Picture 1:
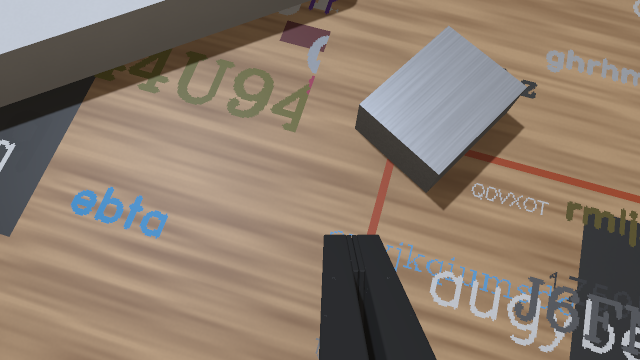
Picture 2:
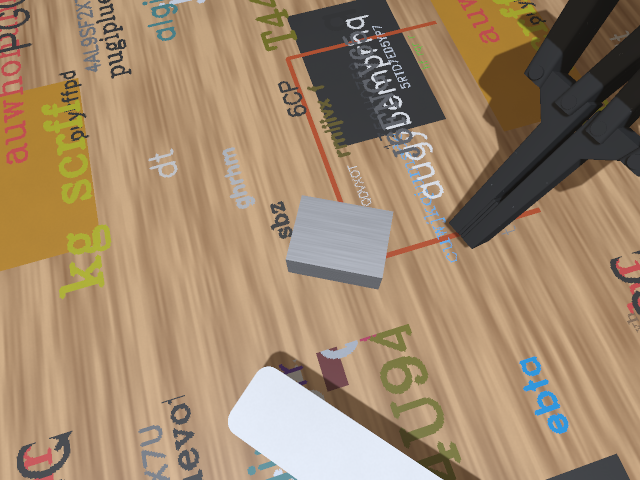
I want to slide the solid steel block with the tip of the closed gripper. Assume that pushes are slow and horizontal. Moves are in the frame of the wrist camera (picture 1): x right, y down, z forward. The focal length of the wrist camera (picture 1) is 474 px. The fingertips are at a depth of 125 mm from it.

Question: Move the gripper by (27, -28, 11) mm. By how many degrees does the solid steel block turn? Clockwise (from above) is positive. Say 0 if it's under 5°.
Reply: -22

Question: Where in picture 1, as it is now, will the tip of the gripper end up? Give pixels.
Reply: (442, 160)
